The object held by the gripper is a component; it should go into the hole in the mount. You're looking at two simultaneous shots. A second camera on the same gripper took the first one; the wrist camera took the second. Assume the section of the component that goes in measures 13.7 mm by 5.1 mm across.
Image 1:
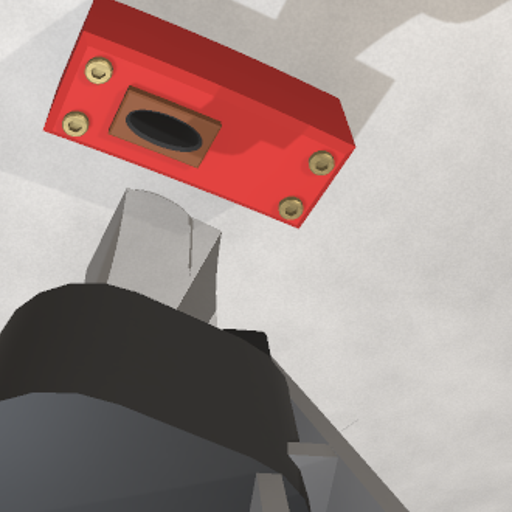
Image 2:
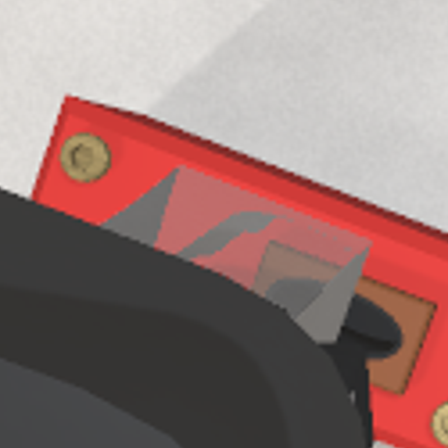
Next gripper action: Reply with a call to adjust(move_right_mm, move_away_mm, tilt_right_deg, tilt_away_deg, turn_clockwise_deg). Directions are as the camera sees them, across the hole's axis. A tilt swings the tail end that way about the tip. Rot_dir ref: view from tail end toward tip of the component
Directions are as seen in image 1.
adjust(0.1, -7.9, 2, 12, -2)

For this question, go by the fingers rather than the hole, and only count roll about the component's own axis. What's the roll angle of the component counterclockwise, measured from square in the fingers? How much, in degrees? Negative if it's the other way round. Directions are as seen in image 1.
-23

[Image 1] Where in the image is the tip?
(159, 208)

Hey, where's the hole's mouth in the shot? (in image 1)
(164, 131)

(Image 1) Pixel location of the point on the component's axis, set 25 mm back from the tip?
(149, 270)

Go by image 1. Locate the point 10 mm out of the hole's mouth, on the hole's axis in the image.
(162, 157)

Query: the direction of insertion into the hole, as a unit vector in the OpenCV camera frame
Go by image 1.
[0.01, -0.72, 0.69]

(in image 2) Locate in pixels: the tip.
(296, 246)

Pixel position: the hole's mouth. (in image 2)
(333, 318)

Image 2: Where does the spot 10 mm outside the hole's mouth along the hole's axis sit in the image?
(309, 324)

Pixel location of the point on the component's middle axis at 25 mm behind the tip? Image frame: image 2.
(223, 313)

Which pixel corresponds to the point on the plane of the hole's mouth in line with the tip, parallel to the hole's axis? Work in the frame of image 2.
(333, 246)

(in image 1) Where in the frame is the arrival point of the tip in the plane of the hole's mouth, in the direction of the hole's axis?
(161, 165)

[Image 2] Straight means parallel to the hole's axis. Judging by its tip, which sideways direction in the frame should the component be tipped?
Right

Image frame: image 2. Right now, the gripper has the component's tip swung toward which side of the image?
Left
